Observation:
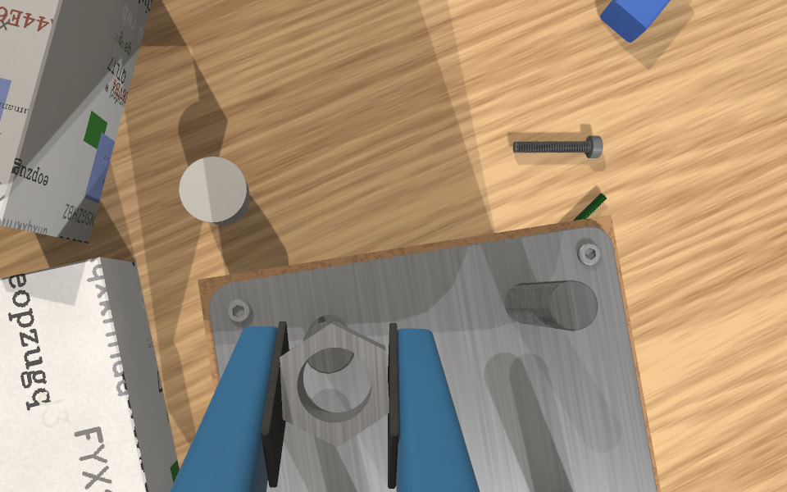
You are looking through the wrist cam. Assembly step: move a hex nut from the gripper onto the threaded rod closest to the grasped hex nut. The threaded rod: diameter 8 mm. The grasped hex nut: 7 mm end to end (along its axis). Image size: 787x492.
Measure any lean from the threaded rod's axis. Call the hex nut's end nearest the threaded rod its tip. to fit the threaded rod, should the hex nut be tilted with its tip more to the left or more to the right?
left

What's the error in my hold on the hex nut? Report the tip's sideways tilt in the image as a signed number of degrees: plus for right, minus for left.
4°

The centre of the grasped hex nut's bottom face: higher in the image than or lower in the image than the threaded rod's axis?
lower

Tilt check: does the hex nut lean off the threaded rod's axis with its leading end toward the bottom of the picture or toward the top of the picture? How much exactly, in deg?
up, 1°

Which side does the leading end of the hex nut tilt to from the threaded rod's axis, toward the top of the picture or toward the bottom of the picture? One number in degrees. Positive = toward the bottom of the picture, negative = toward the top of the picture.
-1
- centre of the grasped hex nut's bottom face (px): [337, 377]
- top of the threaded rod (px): [328, 347]
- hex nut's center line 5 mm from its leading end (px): [335, 382]
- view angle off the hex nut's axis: 8°
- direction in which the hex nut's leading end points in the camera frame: [-0.03, 0.06, 1.00]
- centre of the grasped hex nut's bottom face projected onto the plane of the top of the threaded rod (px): [336, 367]
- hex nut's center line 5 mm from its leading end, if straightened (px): [338, 382]
